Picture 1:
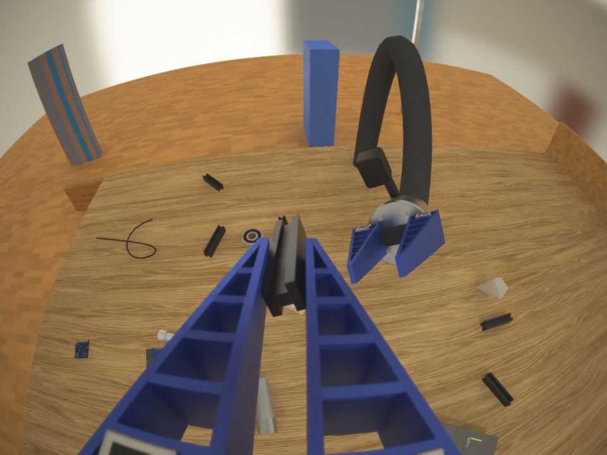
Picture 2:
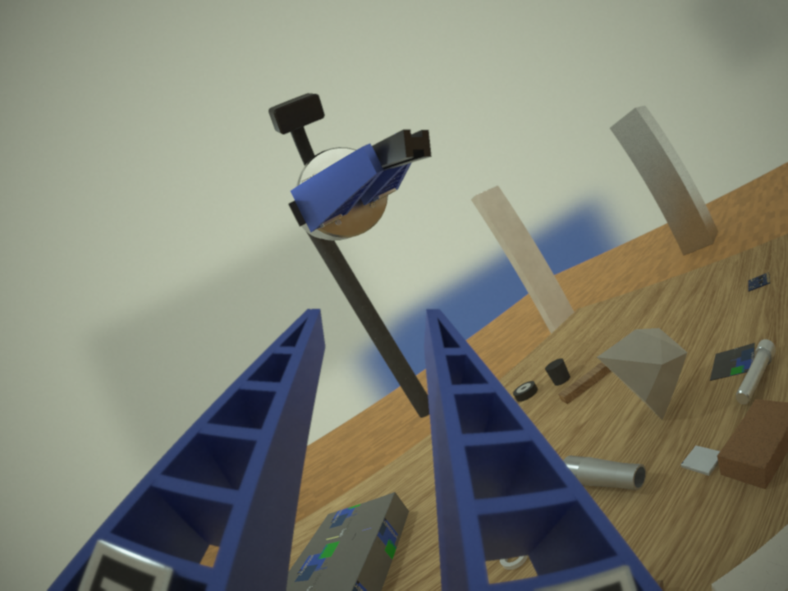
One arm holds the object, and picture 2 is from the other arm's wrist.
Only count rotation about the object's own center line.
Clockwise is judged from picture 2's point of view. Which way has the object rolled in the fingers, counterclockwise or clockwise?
Clockwise
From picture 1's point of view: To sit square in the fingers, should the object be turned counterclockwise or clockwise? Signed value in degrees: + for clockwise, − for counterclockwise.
19
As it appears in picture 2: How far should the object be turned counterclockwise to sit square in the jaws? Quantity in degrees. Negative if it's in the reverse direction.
19
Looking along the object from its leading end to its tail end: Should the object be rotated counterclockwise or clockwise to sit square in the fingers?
Counterclockwise
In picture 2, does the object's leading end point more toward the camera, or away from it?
Toward
